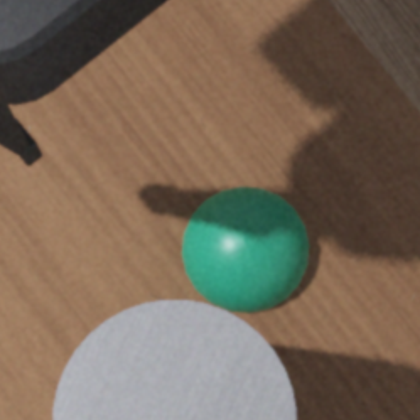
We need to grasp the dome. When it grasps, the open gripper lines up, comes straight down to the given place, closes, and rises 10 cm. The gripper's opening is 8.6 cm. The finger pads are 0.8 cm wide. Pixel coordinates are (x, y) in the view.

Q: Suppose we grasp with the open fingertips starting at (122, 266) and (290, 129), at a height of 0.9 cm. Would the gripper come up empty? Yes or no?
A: Yes
